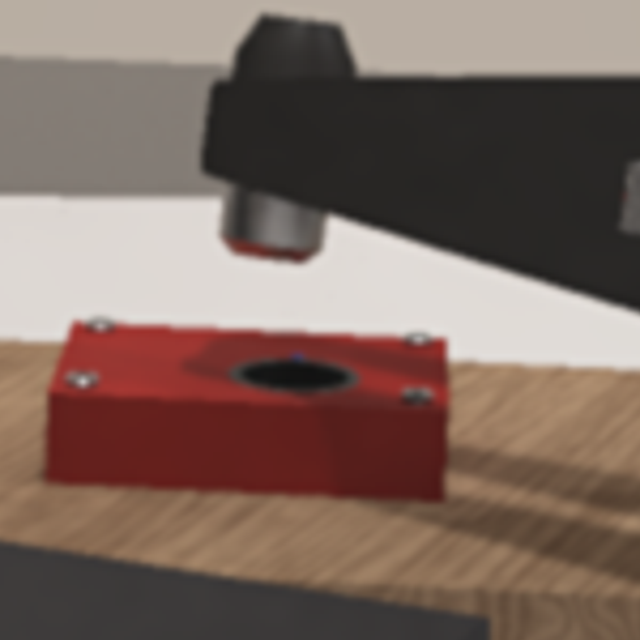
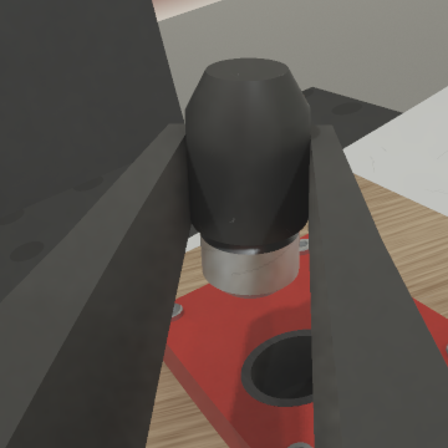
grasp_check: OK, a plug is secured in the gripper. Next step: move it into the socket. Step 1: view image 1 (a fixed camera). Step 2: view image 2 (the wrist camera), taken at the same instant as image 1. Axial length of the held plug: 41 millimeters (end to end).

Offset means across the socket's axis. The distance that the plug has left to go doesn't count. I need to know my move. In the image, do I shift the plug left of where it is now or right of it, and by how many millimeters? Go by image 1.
Right of it, 5.3 mm
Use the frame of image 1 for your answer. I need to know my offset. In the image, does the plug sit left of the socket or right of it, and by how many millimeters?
Left of it, 5.3 mm
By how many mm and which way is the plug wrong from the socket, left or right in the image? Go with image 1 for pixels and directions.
5.3 mm left
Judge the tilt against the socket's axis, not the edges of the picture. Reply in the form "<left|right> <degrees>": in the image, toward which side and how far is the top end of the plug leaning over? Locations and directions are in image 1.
right 5
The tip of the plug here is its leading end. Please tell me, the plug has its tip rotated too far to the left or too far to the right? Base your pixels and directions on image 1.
Too far to the left.
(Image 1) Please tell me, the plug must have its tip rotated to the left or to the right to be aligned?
To the right.
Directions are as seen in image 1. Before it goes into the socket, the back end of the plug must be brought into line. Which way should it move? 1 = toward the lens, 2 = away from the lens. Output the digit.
1
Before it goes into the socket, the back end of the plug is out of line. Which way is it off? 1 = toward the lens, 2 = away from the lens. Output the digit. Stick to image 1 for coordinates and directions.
2
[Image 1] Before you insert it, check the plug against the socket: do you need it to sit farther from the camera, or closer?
Farther
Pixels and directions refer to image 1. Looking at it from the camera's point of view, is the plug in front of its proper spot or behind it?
front
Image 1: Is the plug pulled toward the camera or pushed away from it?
pulled
